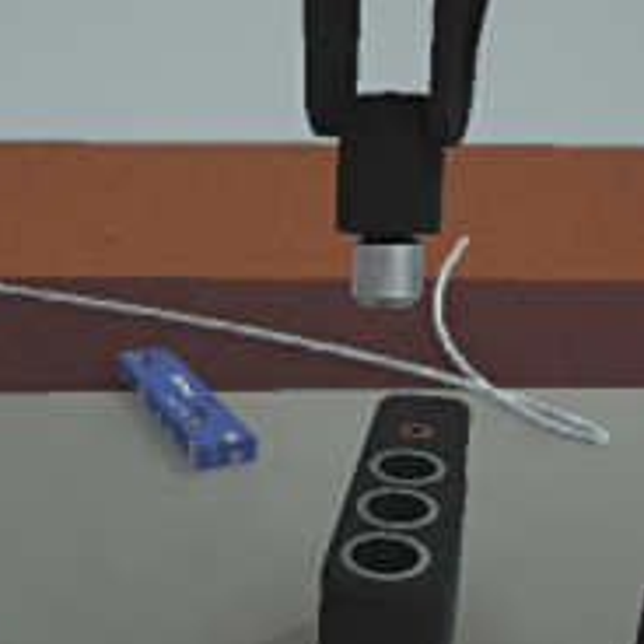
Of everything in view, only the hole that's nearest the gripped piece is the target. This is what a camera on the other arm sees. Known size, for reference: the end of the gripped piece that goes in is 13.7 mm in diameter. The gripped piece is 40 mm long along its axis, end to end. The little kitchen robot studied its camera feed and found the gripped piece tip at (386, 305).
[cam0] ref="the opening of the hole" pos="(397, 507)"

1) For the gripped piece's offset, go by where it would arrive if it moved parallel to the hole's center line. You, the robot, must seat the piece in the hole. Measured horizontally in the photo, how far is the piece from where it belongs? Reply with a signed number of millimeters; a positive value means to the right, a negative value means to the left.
-4.4 mm

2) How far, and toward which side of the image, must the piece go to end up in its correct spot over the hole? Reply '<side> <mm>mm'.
right 4.4mm

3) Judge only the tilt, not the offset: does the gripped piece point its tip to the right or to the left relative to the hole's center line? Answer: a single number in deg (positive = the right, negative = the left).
1

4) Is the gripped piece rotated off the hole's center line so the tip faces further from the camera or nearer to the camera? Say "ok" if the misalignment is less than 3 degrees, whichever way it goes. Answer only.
nearer

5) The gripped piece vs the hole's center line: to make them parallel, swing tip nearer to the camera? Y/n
no

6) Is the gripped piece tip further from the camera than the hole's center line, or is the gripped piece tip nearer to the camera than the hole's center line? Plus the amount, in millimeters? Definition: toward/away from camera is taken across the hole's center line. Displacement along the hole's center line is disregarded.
nearer, 3.2 mm

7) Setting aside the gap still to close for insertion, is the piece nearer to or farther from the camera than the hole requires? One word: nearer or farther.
nearer

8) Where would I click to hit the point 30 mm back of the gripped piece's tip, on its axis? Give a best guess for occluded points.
(390, 147)

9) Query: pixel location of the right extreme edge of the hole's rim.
(429, 509)

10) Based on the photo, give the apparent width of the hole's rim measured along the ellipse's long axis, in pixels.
65 px

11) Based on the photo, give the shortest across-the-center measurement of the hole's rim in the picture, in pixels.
31 px

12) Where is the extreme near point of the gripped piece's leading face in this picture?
(385, 307)

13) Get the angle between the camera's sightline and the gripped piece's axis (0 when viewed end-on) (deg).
84 degrees

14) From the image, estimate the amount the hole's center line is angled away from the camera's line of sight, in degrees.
61 degrees

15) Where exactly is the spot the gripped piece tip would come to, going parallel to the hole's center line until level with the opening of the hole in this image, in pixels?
(376, 513)

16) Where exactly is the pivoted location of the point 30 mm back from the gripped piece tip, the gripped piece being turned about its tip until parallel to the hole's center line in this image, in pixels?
(393, 149)
